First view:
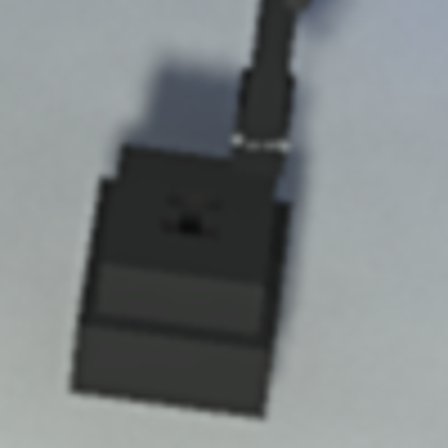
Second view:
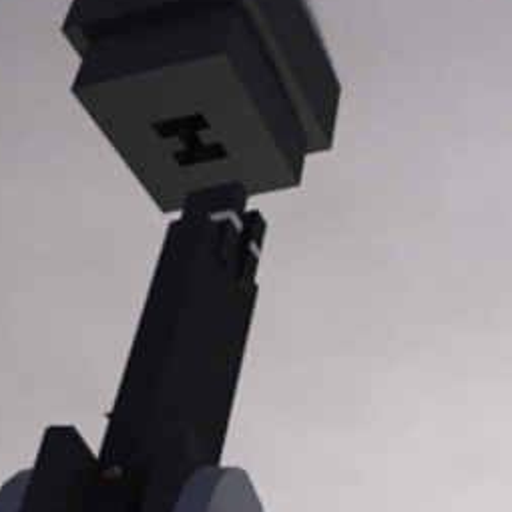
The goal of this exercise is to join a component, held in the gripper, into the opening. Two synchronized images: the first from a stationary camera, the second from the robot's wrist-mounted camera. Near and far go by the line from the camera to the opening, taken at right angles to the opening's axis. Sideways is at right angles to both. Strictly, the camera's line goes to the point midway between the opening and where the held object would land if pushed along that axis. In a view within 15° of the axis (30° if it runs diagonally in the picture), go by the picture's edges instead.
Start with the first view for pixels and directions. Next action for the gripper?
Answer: Shift the component 6.1 mm left and 0.6 mm farther from the camera. Then push it straight in.

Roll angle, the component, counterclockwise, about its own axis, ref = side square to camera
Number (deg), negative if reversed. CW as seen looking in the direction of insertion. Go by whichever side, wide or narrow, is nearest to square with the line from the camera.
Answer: +1
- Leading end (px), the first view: x=257, y=156
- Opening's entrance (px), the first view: x=191, y=213
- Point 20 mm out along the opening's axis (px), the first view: x=207, y=85
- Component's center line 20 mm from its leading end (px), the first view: x=276, y=19
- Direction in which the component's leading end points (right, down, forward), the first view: [-0.08, 0.76, 0.64]
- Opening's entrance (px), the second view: x=190, y=140
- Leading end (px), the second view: x=228, y=206
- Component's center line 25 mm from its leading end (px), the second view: x=176, y=405
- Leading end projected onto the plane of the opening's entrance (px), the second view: x=245, y=133
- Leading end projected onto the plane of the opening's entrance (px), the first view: x=248, y=225

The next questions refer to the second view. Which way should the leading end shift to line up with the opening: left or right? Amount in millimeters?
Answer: Left, 5.1 mm

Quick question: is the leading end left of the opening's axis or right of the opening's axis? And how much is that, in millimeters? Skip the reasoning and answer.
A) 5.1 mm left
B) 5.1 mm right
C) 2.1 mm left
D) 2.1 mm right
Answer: B

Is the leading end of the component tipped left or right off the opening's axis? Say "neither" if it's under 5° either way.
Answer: neither
